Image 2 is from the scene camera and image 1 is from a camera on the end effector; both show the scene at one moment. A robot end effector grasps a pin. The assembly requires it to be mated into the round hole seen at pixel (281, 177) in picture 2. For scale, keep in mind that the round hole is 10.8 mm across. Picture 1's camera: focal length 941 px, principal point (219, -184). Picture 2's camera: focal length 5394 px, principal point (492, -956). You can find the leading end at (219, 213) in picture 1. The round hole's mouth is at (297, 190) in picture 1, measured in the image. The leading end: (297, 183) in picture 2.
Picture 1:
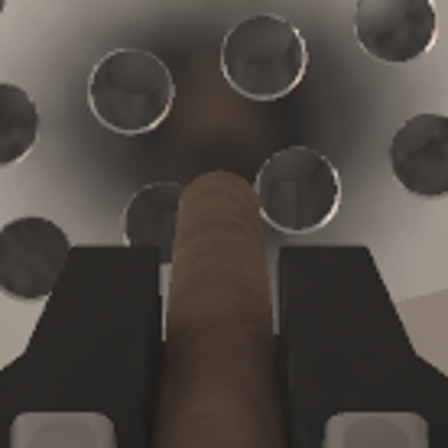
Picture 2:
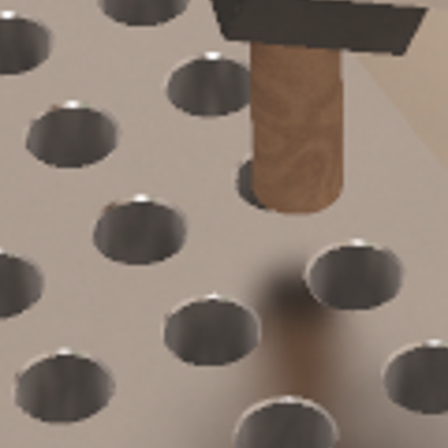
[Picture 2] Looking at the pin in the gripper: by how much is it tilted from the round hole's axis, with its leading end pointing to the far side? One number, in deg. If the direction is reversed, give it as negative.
0
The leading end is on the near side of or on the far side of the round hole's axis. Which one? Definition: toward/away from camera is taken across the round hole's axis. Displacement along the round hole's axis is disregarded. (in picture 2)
Near side
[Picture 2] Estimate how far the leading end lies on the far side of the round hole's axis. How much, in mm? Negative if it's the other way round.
-10.3
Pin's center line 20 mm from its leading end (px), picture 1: (219, 289)
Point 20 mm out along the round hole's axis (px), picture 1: (312, 257)
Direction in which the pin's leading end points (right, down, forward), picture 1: [0.00, 0.02, 1.00]
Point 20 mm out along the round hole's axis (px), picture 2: (279, 47)
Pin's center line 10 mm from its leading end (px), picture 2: (296, 117)
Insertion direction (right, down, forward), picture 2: [-0.01, 0.86, 0.51]
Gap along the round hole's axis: 8.5 mm
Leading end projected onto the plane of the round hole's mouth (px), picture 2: (298, 238)
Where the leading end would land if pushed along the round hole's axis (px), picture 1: (219, 188)
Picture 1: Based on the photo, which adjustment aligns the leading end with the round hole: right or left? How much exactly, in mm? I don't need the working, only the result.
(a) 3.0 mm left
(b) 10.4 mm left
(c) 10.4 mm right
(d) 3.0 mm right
c
